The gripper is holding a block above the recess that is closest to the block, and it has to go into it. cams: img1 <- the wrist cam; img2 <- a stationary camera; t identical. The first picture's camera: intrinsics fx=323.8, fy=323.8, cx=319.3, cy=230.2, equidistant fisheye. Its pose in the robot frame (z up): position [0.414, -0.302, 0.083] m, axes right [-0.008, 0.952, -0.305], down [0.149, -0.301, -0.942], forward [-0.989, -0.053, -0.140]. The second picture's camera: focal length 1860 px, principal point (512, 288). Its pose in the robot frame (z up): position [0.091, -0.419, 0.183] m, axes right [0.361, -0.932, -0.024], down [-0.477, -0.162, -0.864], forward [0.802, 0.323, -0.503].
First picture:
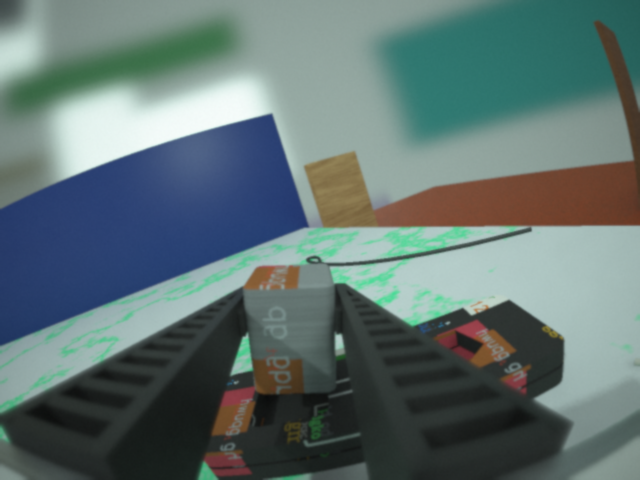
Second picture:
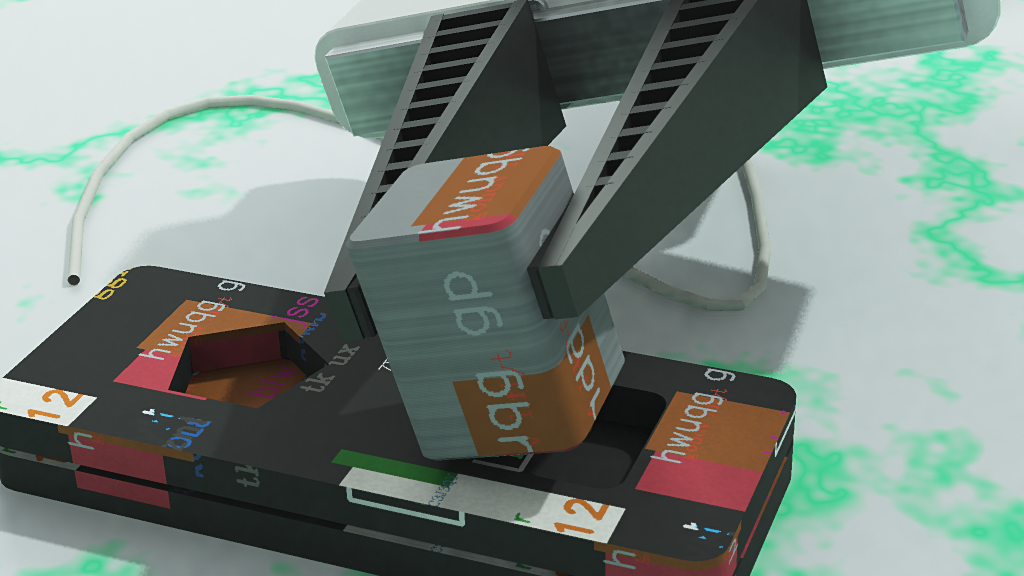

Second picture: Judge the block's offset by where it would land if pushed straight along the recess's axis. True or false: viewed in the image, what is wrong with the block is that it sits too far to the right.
False

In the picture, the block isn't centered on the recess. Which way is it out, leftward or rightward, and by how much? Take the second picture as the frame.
Leftward, 6 mm

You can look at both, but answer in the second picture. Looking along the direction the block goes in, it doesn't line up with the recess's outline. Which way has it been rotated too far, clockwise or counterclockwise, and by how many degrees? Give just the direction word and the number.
counterclockwise 3

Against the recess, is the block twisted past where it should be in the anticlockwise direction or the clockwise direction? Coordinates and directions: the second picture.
anticlockwise

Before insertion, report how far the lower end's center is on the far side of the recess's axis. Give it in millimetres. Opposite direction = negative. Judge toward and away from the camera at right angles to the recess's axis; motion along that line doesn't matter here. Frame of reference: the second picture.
-4

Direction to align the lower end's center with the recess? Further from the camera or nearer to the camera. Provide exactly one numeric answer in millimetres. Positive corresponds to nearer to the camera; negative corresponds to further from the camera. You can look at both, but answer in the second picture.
-4

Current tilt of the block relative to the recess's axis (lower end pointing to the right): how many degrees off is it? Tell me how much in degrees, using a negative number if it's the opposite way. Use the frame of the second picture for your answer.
+15

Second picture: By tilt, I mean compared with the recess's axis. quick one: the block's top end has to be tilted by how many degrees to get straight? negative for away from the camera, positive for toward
+5°

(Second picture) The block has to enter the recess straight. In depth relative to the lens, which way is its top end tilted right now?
Away from the lens

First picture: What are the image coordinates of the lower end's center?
(296, 373)

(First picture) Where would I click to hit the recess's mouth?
(290, 396)

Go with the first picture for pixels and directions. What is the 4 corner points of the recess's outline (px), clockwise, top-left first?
(261, 382), (327, 367), (328, 413), (248, 428)

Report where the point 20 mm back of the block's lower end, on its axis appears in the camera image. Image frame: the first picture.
(293, 324)

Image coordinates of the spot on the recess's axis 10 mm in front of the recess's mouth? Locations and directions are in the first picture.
(280, 375)

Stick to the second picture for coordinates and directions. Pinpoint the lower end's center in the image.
(526, 409)

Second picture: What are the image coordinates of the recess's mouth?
(562, 425)

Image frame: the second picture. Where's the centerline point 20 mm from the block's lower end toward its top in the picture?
(488, 298)

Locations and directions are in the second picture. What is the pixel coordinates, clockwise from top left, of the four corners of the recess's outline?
(512, 365), (672, 395), (618, 492), (447, 457)

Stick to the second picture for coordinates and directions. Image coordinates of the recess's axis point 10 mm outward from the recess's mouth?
(561, 372)

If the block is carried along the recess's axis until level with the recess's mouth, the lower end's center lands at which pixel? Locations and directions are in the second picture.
(527, 440)

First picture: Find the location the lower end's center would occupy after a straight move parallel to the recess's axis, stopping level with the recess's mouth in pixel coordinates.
(301, 385)

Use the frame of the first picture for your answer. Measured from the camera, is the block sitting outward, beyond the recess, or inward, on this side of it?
Outward

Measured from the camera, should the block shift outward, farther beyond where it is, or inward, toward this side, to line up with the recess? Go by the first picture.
Inward
